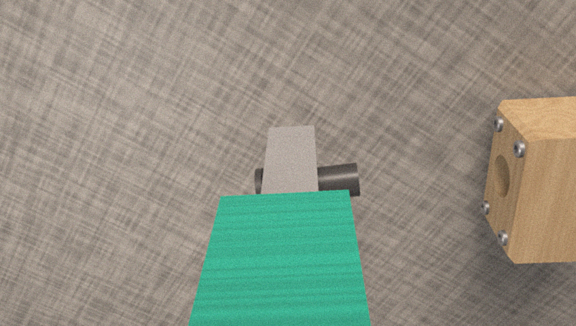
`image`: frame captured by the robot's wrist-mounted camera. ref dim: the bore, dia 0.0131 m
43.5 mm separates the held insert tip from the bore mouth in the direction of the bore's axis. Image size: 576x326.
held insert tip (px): [358, 179]
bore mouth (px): [501, 176]
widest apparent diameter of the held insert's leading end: 34 px
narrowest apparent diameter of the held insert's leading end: 2 px
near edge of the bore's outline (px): [509, 175]
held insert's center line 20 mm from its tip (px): [294, 186]
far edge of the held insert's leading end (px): [357, 179]
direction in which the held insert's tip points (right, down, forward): [0.99, -0.12, -0.09]
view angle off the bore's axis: 70 degrees
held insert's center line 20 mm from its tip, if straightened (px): [293, 182]
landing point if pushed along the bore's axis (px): [501, 173]

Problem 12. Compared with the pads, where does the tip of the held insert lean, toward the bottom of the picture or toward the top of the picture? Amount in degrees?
5 degrees up

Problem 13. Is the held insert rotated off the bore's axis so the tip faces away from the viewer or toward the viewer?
toward

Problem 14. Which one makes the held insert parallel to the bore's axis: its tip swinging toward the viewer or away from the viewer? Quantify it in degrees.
3 degrees away

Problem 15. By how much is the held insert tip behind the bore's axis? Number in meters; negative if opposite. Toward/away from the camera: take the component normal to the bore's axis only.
0.0000

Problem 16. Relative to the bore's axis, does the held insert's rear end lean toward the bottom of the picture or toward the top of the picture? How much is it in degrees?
4 degrees down

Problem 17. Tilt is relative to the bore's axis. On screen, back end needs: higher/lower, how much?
Higher, 4°
